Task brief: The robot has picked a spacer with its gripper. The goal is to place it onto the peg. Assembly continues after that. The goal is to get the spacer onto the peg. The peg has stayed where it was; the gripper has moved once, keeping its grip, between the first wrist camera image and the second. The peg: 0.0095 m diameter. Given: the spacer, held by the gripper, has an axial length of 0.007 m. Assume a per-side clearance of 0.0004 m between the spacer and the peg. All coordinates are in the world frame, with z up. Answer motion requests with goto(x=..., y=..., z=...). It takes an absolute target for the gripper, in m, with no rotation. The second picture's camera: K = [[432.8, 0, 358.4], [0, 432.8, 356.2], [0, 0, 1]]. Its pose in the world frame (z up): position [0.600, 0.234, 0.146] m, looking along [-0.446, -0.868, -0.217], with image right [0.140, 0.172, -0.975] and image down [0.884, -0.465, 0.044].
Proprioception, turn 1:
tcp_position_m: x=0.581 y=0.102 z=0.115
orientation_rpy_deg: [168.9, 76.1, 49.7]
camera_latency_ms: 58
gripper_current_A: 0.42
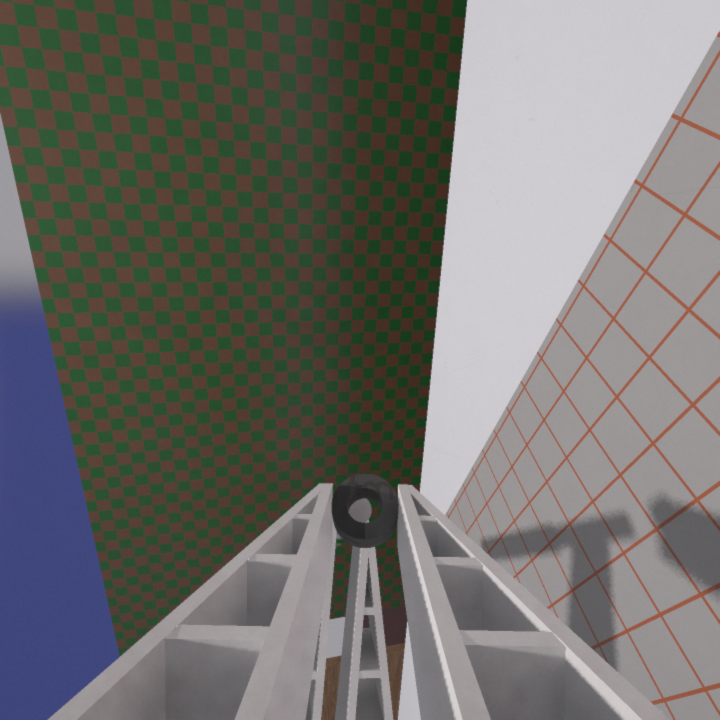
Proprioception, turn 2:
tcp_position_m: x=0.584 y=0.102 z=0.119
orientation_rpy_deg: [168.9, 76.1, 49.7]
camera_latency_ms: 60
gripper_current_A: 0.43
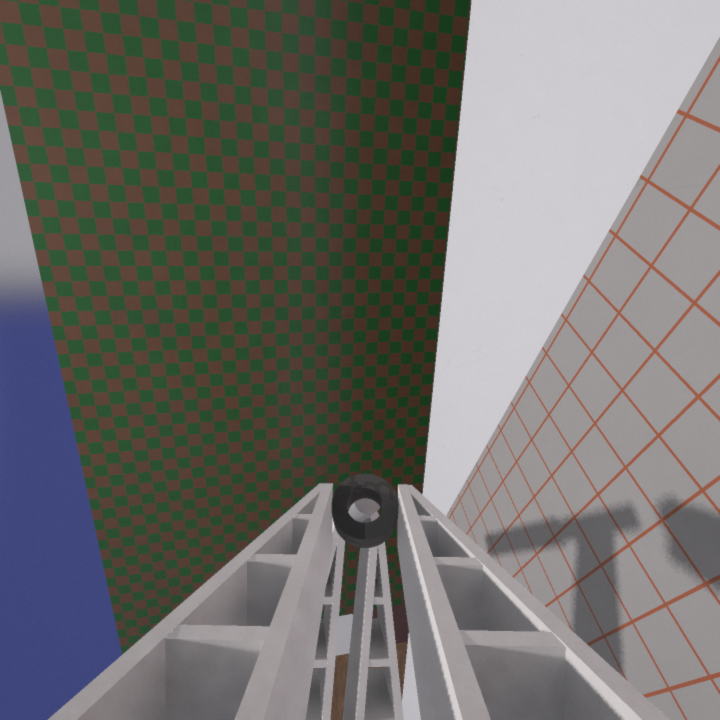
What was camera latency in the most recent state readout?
60 ms
